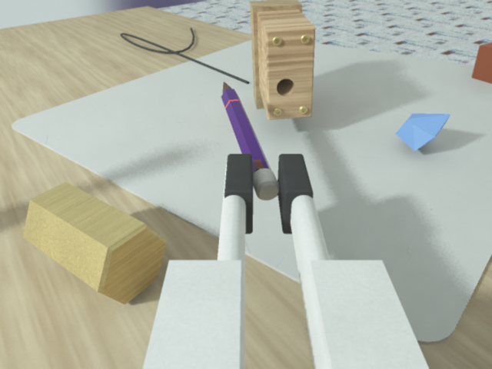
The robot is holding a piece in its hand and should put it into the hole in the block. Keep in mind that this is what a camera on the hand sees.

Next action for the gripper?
Tilt the piece's back end 7 deg to the left and 7 deg nearer to the camera, pivoting on its leading end. Shift the piece 32.2 mm to the right and 12.9 mm further from the camera. Then slide it straight in.
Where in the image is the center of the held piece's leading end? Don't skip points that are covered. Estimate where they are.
x=224, y=82
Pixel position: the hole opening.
x=285, y=87
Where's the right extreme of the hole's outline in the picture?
x=294, y=85
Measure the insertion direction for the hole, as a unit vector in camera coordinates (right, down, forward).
[-0.06, -0.53, 0.84]
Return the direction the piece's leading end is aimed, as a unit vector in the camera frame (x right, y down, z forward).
[-0.20, -0.59, 0.78]
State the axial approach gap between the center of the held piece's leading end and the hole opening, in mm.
2.9
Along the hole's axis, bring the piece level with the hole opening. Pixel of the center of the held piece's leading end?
x=224, y=80
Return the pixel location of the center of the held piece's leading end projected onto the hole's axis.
x=286, y=89
